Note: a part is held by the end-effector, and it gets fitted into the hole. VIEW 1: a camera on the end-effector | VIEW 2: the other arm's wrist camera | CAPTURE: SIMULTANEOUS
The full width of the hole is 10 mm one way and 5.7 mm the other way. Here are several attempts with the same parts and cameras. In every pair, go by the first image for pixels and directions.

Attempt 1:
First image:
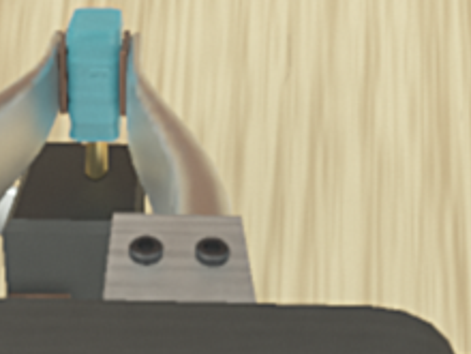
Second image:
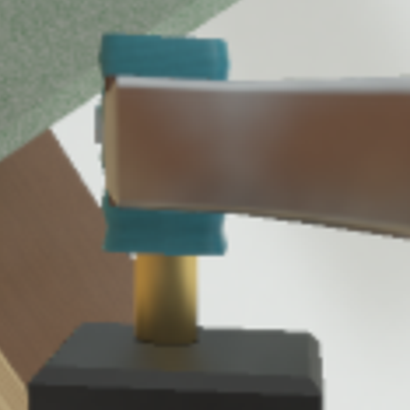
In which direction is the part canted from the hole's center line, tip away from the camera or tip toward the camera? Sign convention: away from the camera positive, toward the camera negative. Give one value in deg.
0
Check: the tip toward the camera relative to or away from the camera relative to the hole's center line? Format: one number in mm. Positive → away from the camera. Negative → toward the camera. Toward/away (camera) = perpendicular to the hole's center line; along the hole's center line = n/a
0.0
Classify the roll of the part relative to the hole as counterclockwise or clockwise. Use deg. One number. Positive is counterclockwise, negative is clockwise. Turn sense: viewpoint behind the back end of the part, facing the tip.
0
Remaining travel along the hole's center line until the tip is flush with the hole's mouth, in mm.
0.2 mm

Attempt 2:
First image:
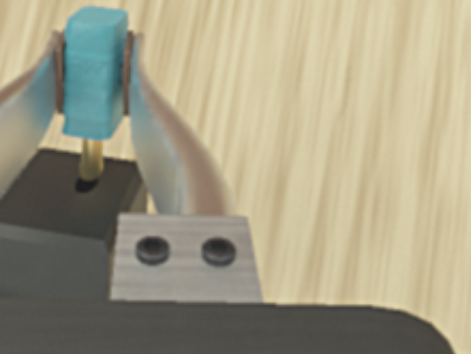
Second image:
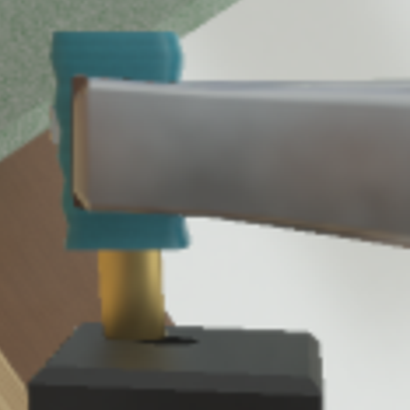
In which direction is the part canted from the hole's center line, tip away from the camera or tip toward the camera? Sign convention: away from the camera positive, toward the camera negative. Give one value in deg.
-2
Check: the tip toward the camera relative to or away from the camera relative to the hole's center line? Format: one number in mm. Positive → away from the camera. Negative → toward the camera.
4.7
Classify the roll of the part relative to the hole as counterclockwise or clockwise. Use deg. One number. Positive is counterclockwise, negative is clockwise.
0
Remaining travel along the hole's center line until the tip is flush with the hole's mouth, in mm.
0.4 mm

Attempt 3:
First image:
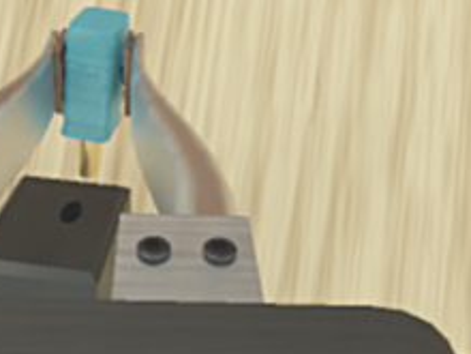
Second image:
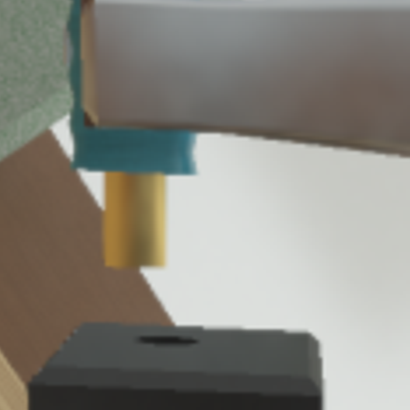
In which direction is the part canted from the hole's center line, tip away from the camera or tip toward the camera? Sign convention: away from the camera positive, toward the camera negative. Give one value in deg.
1
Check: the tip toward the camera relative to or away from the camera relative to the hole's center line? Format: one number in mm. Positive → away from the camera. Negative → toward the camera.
4.0
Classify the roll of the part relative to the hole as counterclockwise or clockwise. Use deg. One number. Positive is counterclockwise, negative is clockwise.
-3
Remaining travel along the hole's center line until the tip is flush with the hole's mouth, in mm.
10.4 mm

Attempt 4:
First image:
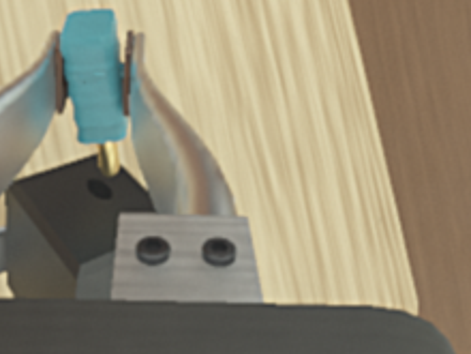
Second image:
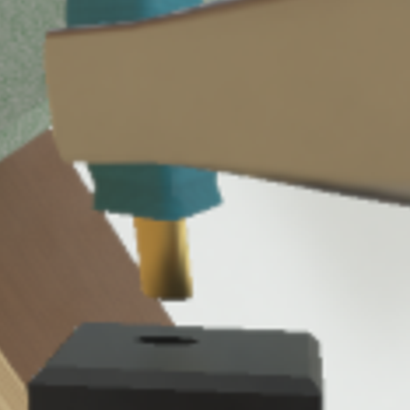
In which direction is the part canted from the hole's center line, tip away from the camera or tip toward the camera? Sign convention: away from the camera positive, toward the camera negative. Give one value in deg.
0
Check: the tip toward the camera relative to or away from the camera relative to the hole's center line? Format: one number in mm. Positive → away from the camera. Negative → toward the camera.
1.8
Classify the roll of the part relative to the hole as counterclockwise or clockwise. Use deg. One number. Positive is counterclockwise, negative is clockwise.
-36
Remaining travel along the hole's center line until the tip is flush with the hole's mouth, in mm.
6.5 mm

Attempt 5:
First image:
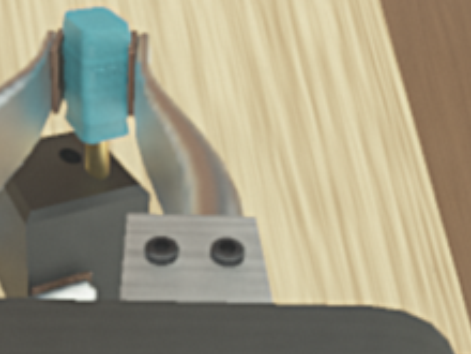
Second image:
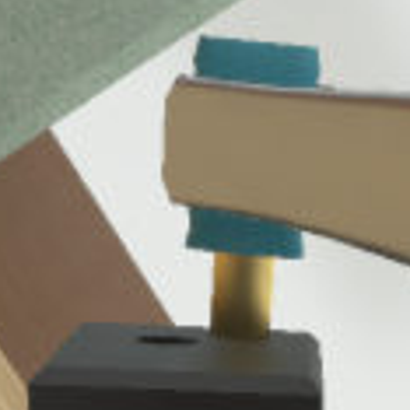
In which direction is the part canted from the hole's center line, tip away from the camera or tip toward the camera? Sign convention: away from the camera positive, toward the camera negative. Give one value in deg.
3
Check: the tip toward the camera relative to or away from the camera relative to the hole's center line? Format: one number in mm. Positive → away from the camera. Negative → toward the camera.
-9.0
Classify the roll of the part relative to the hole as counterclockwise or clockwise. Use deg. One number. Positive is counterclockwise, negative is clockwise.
0
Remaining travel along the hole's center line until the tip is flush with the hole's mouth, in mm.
0.4 mm
